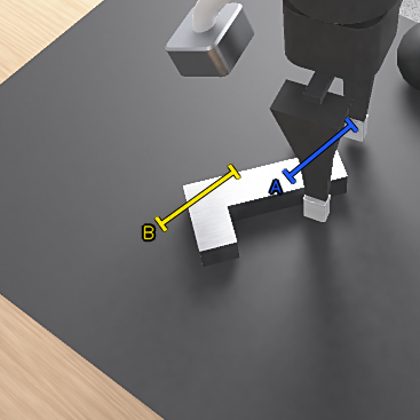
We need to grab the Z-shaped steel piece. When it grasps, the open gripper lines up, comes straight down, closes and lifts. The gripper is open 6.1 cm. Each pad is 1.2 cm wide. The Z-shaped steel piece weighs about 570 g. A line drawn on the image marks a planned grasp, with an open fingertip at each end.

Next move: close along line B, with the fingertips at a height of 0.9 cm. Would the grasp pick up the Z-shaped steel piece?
No
